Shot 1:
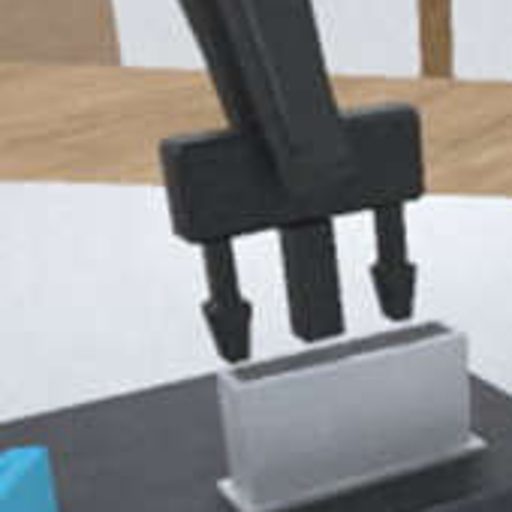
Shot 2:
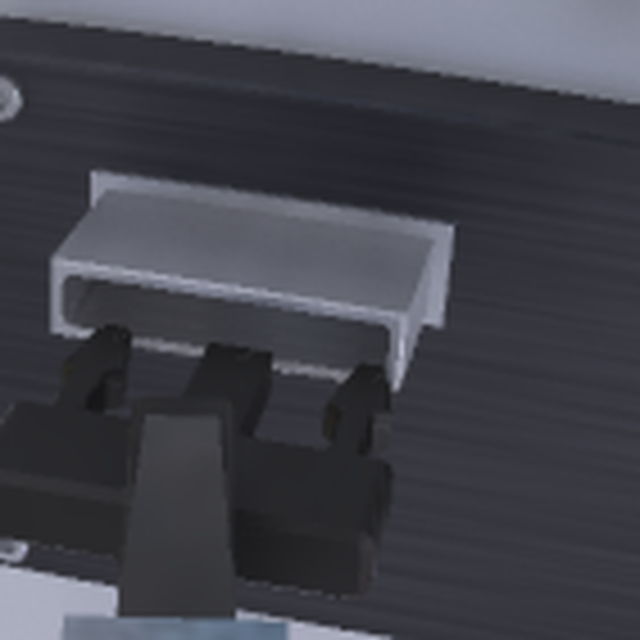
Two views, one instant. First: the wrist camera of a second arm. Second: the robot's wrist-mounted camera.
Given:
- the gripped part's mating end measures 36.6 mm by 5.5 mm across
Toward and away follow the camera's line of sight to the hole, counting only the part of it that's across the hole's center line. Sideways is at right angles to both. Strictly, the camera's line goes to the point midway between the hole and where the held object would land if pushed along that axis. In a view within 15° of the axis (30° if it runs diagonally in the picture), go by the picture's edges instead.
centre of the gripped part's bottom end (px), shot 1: (318, 336)
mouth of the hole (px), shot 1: (345, 350)
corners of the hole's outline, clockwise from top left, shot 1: (227, 369), (435, 320), (455, 331), (243, 383)
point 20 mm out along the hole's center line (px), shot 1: (335, 228)
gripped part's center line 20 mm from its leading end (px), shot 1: (304, 214)
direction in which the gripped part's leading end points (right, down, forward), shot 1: [0.05, 0.88, 0.46]
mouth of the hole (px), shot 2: (222, 324)
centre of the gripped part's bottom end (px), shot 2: (241, 366)
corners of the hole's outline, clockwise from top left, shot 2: (62, 273), (392, 325), (386, 378), (62, 325)
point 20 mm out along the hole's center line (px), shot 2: (173, 414)
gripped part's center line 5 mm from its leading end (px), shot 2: (230, 388)
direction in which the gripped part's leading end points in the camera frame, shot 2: [0.16, -0.53, 0.83]
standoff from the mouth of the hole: 2 mm
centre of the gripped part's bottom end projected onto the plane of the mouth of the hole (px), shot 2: (245, 358)
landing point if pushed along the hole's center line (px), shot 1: (319, 346)
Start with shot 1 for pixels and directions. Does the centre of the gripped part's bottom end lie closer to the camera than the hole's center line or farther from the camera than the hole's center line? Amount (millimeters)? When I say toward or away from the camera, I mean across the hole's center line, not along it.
farther, 2 mm
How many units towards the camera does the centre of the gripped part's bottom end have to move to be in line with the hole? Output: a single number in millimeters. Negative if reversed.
2
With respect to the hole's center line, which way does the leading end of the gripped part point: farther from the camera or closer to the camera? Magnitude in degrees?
0°
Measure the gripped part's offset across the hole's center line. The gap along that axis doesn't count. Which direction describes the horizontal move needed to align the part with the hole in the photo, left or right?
Right
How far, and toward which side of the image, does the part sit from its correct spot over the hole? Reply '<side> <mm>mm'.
left 4mm
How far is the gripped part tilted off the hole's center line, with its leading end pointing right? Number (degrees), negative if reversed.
1
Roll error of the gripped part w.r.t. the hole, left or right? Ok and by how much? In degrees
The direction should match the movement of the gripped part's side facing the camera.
0°
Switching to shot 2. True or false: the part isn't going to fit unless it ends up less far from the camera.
True
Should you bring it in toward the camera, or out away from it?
In toward the camera
